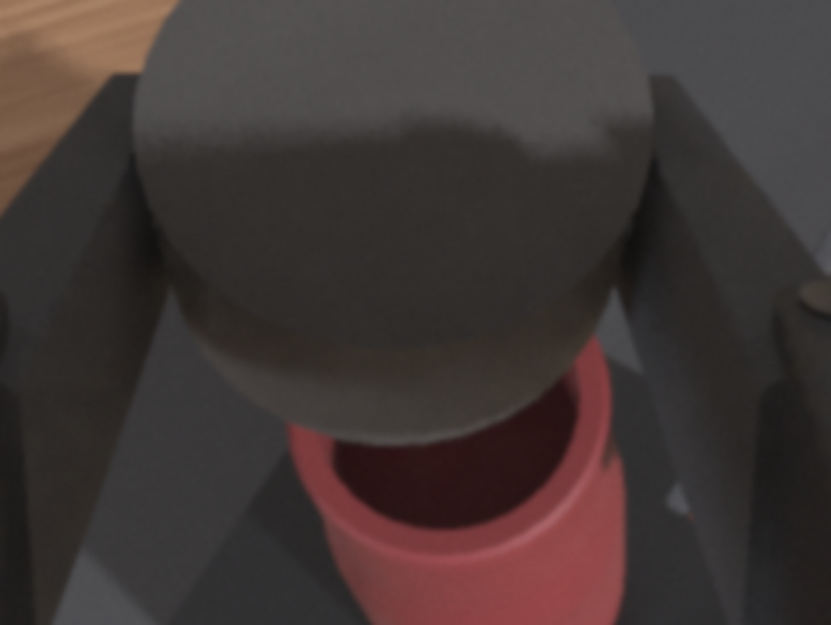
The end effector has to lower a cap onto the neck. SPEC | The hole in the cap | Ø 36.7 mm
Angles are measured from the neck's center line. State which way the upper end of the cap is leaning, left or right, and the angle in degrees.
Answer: Right, 7.2 degrees
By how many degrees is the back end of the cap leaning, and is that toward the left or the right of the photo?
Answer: 7.2°, toward the right.
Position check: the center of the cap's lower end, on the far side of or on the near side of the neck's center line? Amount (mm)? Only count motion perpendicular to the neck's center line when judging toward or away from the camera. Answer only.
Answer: 2.0 mm to the far side
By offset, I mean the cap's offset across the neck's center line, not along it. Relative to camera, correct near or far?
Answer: Near
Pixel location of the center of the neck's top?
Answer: [446, 395]
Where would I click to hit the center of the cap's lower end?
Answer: [394, 224]
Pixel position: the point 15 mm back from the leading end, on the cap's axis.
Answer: [394, 140]
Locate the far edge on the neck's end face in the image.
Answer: [408, 259]
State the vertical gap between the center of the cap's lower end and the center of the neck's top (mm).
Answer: 38.4
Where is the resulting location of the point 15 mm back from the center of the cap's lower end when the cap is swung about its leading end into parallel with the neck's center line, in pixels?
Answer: [371, 141]
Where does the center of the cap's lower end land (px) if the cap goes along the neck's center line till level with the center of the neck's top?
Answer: [438, 380]
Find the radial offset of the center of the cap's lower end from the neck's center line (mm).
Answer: 2.0
